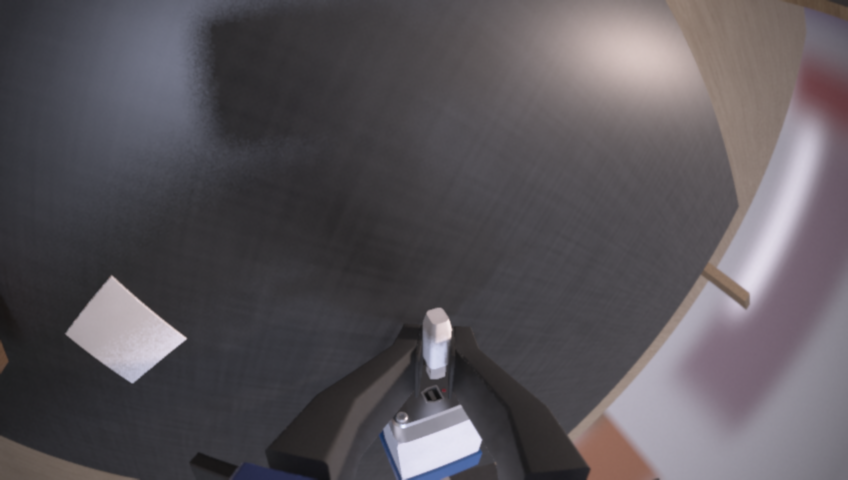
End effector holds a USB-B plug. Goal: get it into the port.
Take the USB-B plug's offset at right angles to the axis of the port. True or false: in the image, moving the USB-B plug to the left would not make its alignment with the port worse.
True

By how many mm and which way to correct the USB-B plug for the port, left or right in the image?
1.0 mm left

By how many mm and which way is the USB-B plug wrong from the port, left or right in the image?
1.0 mm right

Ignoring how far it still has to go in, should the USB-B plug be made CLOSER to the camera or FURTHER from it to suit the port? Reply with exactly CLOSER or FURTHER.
CLOSER

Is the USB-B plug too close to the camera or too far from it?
Too far
